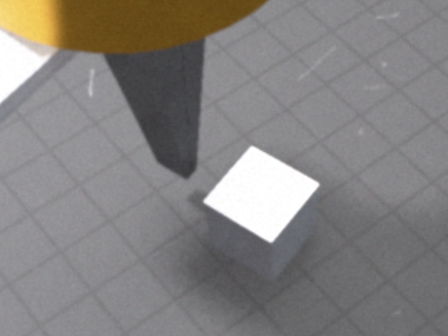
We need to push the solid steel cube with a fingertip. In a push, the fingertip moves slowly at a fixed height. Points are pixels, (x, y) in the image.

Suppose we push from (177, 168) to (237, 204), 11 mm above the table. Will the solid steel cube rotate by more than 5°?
No
